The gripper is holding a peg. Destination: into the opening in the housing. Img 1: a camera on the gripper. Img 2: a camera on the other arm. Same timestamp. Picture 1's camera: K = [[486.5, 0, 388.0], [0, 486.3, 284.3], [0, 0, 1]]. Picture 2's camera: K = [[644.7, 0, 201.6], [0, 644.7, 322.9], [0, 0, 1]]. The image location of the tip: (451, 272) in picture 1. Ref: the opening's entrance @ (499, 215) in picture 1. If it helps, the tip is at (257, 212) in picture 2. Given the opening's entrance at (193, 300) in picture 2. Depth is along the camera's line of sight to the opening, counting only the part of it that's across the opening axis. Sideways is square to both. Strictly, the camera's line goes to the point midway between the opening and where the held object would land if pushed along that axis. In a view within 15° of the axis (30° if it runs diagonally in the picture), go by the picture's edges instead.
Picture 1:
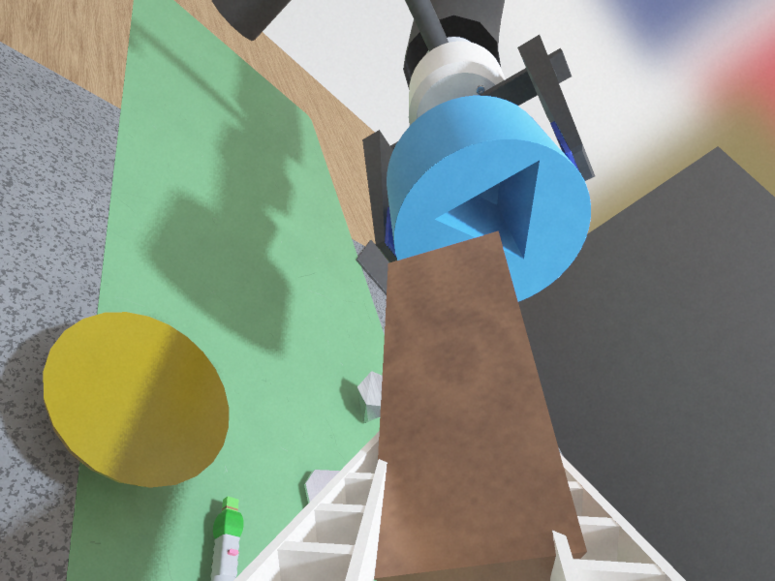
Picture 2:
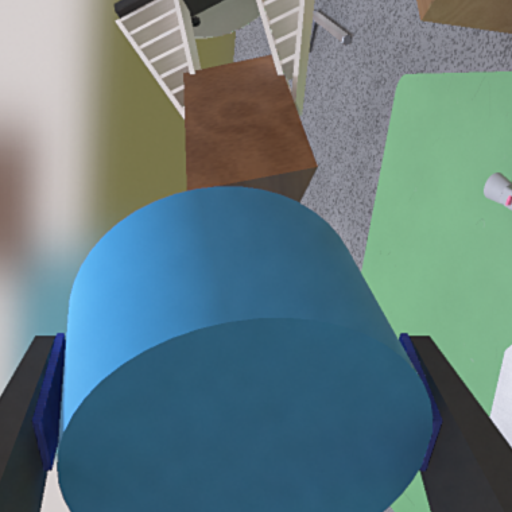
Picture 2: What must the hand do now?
Tilt the peg's back end 5° to the left, pivoting on its tip. Turn it 11° anticlockwise, as seen from its back end. Shift the peg 24 mm to the left and 3 mm further from the camera. Then slide it straight in.
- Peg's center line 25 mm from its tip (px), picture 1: (456, 321)
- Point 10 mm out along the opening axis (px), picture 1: (505, 228)
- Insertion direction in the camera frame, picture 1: [-0.06, -0.61, 0.79]
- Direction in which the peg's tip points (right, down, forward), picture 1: [0.03, -0.62, 0.78]
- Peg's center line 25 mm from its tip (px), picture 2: (249, 173)
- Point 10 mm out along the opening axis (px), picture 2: (189, 279)
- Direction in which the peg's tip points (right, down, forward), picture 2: [0.03, 0.65, -0.76]
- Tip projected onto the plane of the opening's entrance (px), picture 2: (278, 268)
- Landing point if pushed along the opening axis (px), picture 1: (438, 227)

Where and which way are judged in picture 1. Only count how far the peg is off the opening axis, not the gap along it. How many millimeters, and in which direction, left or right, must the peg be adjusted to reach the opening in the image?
24 mm, right

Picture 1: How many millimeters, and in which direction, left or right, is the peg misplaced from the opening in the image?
24 mm, left
